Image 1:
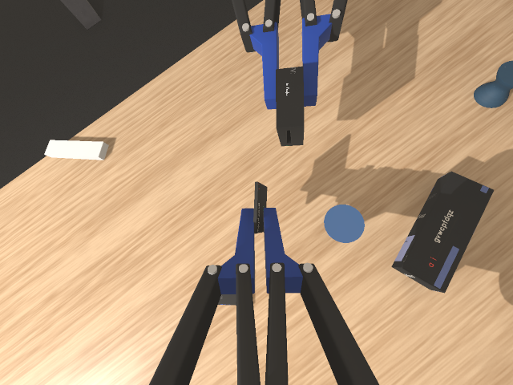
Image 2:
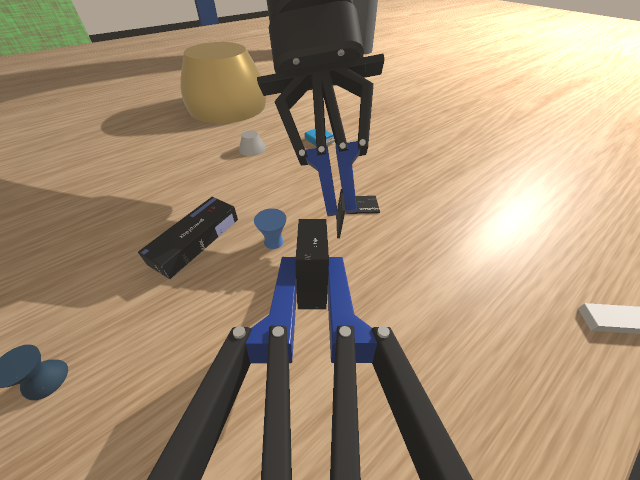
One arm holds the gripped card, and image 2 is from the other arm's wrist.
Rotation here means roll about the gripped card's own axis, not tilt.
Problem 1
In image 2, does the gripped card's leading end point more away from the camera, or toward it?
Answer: toward
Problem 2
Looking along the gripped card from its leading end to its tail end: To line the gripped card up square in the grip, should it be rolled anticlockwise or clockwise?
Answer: anticlockwise
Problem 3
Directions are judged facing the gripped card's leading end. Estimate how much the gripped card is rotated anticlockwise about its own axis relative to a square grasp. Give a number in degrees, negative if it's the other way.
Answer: -16
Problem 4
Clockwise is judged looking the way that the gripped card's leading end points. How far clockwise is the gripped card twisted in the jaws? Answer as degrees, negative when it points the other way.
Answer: -16
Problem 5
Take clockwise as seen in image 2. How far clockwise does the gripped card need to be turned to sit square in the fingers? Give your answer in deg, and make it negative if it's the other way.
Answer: -16
